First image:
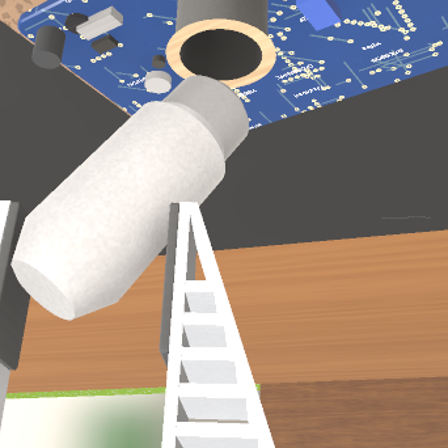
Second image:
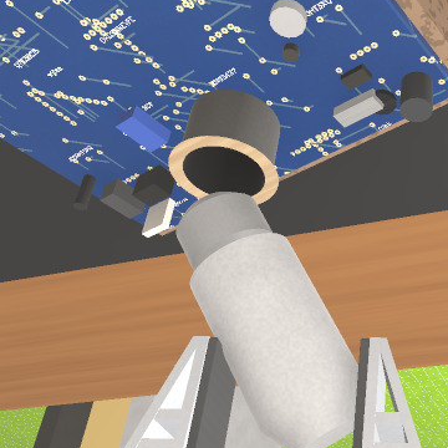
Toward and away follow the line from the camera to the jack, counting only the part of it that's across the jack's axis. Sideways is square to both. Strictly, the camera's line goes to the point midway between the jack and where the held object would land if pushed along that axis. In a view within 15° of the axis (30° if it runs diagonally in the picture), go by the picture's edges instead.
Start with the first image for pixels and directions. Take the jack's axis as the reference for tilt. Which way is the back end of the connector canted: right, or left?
It's canted left.
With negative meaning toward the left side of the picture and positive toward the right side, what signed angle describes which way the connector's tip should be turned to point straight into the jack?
-32°
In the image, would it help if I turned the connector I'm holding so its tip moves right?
No
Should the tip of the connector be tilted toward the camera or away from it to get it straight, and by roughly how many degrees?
Toward the camera, 10°
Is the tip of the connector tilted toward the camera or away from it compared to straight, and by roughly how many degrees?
Away from the camera, 10°
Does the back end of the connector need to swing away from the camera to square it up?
Yes
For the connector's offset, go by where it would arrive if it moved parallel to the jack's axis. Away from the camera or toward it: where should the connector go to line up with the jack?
Toward it
